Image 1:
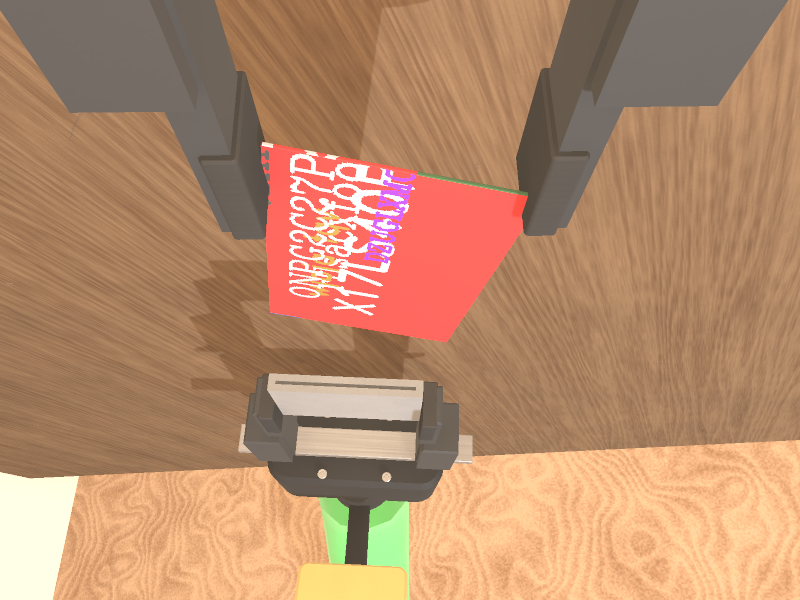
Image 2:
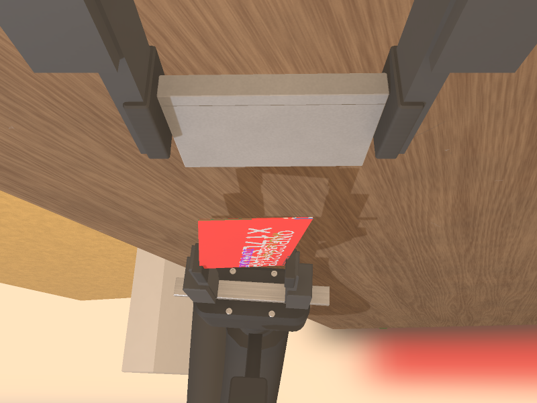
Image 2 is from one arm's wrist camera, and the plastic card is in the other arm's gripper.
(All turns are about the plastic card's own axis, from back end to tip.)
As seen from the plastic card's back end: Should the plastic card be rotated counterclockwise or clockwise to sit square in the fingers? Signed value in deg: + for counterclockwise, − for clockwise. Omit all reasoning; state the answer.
8
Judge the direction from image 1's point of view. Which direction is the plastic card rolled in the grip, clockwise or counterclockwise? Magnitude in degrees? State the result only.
8° clockwise
